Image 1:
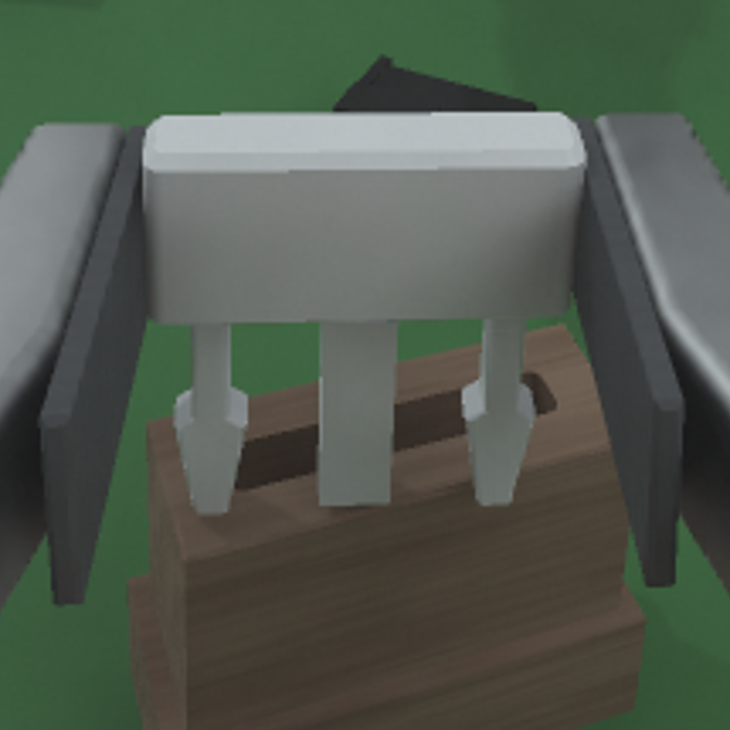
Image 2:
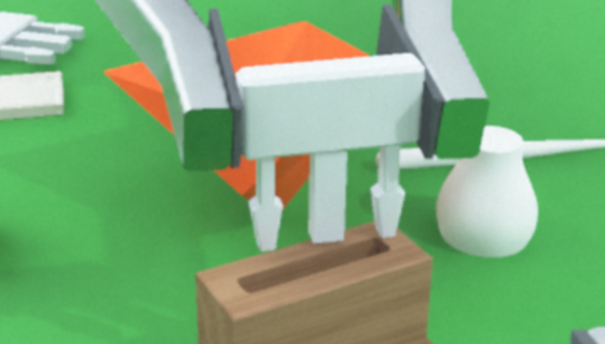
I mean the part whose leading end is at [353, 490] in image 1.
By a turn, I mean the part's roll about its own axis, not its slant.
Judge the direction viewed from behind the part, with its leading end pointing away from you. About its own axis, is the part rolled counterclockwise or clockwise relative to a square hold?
counterclockwise
